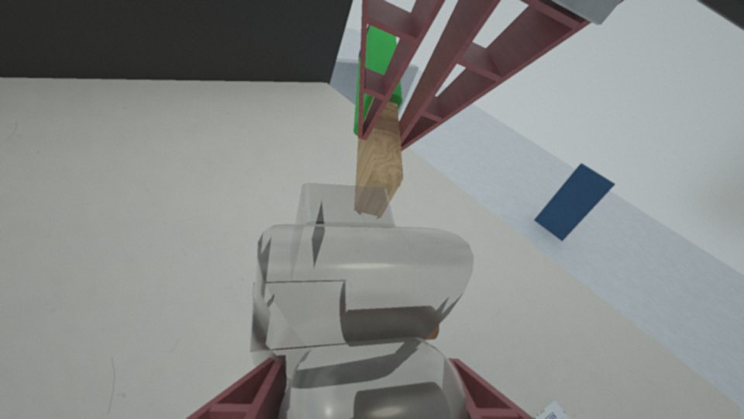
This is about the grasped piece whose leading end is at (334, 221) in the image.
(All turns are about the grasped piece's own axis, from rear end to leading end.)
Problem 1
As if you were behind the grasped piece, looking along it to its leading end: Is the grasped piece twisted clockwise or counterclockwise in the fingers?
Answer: clockwise
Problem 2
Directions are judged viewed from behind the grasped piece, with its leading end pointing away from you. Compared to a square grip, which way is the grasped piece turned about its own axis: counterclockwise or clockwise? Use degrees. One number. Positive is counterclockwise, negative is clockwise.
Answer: -14.9
